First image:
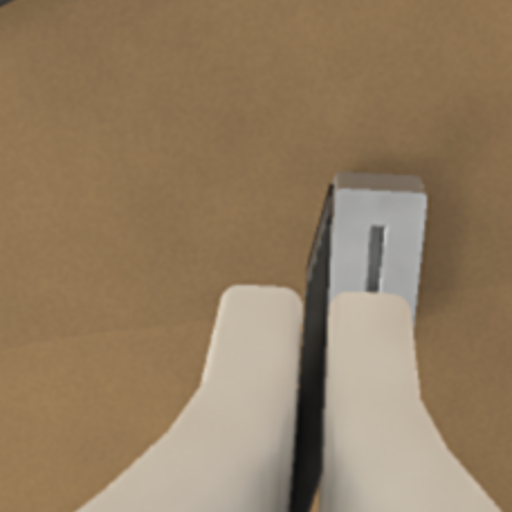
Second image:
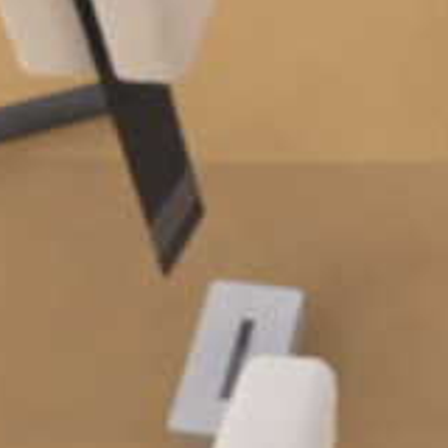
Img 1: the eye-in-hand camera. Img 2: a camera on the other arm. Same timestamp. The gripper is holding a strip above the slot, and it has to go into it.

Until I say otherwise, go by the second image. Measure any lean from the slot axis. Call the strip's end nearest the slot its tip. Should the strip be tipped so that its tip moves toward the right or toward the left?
Its tip should move toward the left.

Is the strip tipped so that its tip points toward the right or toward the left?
Its tip points toward the right.

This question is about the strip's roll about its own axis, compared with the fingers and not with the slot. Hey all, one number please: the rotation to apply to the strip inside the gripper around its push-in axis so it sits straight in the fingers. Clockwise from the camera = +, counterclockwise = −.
-11°

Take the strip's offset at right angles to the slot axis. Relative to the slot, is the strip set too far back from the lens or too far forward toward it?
Too far back from the lens, 13 mm.

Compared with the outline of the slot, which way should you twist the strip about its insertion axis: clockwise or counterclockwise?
Twist it counterclockwise.

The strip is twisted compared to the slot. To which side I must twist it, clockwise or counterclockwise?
Counterclockwise

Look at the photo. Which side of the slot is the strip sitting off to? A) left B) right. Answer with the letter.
A

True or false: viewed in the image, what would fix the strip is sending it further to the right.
True
